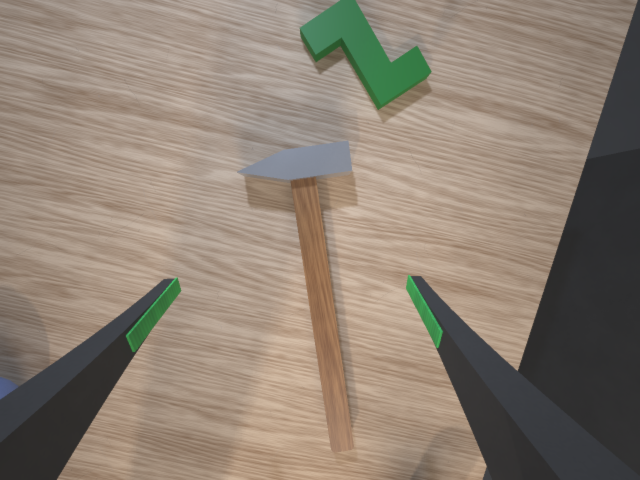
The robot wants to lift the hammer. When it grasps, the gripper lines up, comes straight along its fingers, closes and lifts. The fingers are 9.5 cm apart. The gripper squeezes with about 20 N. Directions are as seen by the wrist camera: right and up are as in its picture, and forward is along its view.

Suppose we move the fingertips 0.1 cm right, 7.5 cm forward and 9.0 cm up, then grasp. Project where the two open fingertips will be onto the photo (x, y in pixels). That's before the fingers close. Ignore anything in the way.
(237, 137) and (372, 136)

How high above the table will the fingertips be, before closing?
2.7 cm

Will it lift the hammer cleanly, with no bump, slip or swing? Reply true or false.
false

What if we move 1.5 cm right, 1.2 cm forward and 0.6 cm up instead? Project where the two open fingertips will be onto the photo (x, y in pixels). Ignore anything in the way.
(225, 266) and (428, 264)

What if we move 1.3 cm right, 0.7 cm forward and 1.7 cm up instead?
(217, 243) and (430, 241)
